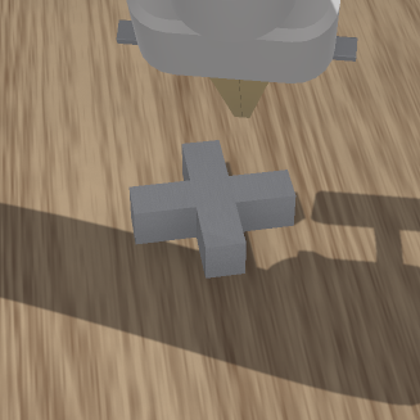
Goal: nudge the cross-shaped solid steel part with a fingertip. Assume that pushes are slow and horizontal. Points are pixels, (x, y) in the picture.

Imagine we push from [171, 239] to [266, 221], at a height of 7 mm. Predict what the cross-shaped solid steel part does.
It slides, and turns counterclockwise by about 45° (seen from above).

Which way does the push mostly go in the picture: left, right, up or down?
right
